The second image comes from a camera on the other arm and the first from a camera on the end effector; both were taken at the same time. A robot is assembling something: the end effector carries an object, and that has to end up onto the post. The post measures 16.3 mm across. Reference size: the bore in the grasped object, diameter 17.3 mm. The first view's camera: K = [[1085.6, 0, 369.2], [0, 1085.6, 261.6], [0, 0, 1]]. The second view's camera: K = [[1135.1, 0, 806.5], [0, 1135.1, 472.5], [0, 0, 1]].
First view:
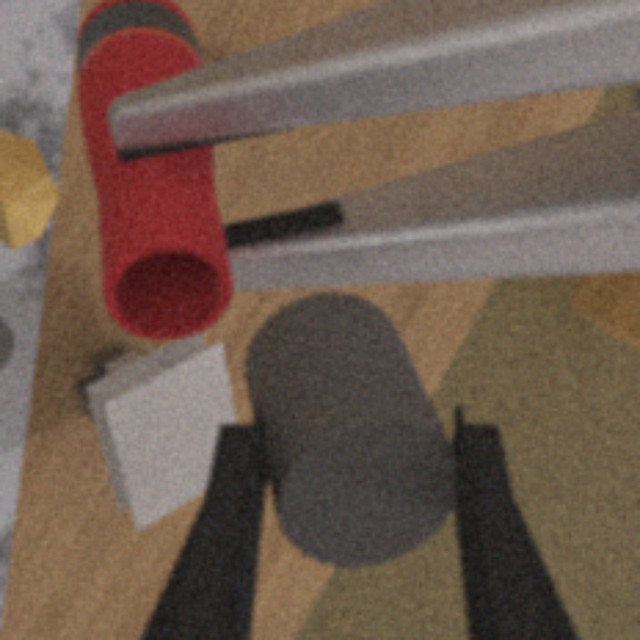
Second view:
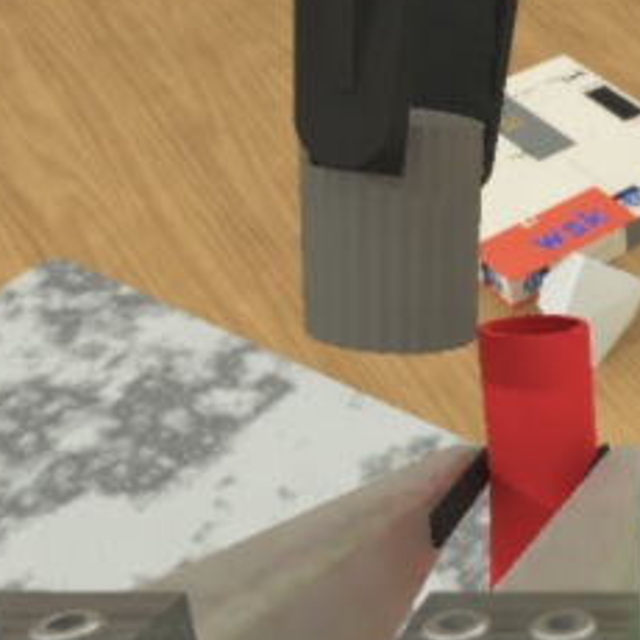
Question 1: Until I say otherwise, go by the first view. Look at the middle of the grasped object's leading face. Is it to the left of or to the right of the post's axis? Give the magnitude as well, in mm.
18 mm right

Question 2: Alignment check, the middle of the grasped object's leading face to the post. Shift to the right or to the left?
left

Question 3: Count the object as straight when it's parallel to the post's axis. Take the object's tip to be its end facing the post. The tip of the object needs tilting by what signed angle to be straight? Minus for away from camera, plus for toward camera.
+8°

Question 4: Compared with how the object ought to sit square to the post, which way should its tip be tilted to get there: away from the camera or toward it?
Toward it

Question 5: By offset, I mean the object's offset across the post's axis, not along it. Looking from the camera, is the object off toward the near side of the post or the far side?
Far side

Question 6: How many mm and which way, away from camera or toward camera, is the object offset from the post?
14 mm away from the camera.
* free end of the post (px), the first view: (169, 293)
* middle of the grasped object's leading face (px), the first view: (323, 360)
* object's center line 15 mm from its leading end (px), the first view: (347, 428)
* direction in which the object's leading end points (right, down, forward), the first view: [-0.23, -0.48, 0.85]
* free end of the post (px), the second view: (532, 325)
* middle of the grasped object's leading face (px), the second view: (392, 331)
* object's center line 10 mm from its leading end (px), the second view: (392, 255)
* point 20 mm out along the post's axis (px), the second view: (521, 186)
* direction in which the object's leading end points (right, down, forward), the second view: [-0.13, 0.92, 0.36]
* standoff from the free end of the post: 3 mm
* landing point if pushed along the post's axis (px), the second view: (395, 354)
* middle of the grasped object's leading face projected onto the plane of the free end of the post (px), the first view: (319, 345)
